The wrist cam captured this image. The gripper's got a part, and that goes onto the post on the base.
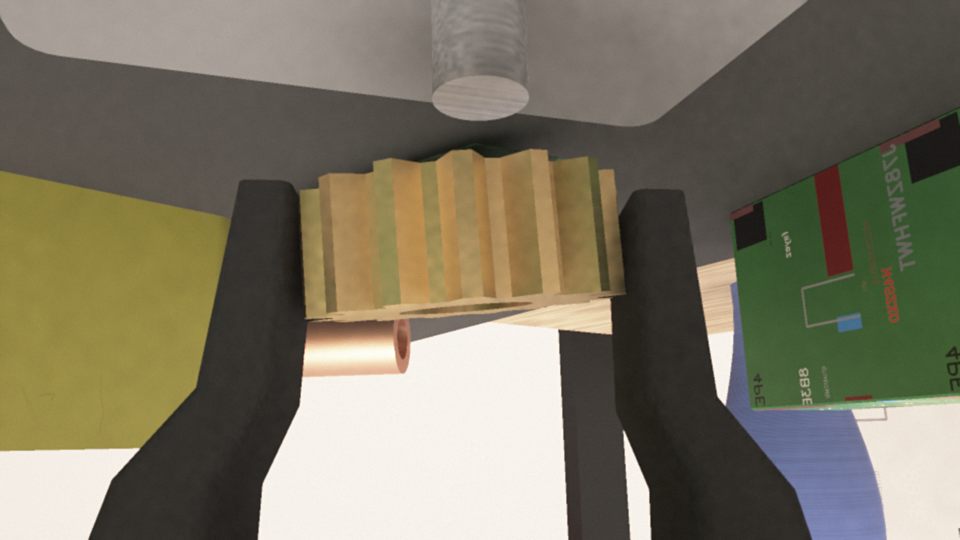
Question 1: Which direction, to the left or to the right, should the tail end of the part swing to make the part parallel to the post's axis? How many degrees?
left, 4 degrees

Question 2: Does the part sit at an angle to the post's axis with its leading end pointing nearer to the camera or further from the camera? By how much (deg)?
nearer, 8 degrees

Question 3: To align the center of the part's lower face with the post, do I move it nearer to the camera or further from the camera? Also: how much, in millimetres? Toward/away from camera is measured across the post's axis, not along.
further, 2.2 mm
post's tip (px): (480, 99)
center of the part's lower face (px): (456, 192)
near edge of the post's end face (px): (480, 75)
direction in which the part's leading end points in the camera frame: [-0.08, -0.99, 0.11]
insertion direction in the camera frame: [-0.02, -0.97, 0.24]
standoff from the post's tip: 14.5 mm
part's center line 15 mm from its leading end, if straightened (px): (458, 304)
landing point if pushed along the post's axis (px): (455, 92)
